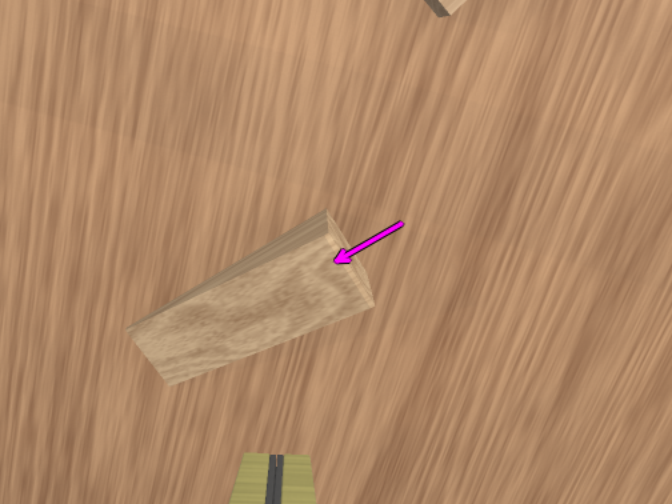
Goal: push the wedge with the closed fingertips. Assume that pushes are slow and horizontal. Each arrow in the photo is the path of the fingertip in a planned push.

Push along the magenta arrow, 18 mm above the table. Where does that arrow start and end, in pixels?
From (401, 223) to (336, 260)

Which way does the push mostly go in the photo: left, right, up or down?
left

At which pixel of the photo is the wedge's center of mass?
(271, 294)

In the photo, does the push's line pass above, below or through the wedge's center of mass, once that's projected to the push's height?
Through it

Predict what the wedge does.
It slides along with almost no turn.
